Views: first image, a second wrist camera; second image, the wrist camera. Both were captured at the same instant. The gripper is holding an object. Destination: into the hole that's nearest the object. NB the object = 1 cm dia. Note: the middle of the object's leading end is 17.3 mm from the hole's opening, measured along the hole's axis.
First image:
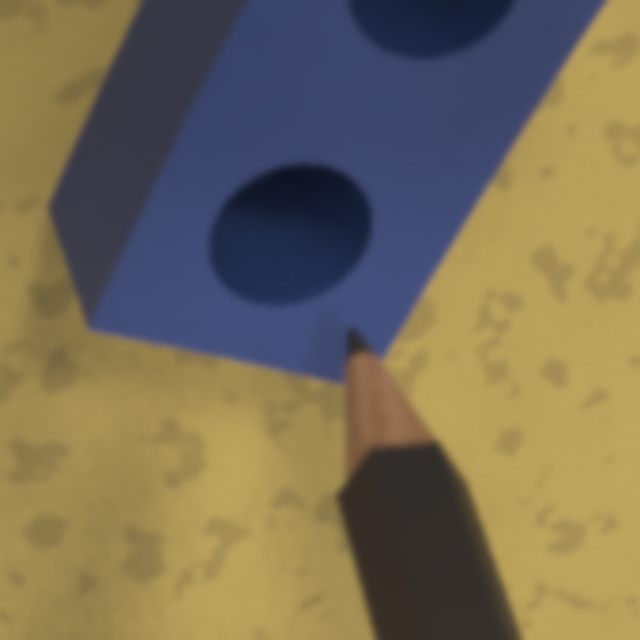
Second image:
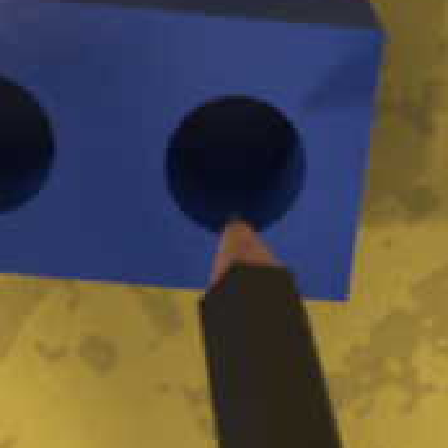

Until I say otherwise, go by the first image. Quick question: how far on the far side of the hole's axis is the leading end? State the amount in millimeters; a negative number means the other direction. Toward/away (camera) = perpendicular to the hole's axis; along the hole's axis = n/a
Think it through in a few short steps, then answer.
The first image: leading end at (352, 332), hole at (291, 236)
The second image: leading end at (233, 215), hole at (235, 167)
Let g be the gap along the axis, d the offset away from the first image's camera, and s the offset to the right in the first image
s ≈ 0.5 mm
In the first image it looks 9.5 mm out along the axis: 0.56 g + 0.83 d = 9.5
In the second image it looks 4.6 mm out along the axis: 0.28 g - 0.64 d - 0.72 s = 4.6
Solving: g = 17.3 mm, d = -0.2 mm
Final answer: -0.2
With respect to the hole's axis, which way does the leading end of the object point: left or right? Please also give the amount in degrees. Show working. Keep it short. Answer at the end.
Leading end at (352, 332)
30 mm back along its center line: (430, 578)
If it were straight, that would be at (479, 563)
The difference has a component of 50.5 px left
At about 14.37 px/mm, that's 50.5 / 14.37 = 3.5 mm
Its back end leans asin(3.5 / 30) = 7° that way, so its leading end points right
Final answer: right, 7 degrees
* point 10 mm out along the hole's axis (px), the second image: (237, 195)
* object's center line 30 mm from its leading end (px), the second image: (264, 363)
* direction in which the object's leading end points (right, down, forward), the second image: [-0.08, -0.57, 0.82]
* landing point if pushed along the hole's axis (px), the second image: (230, 165)
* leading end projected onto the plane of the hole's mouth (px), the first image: (296, 232)
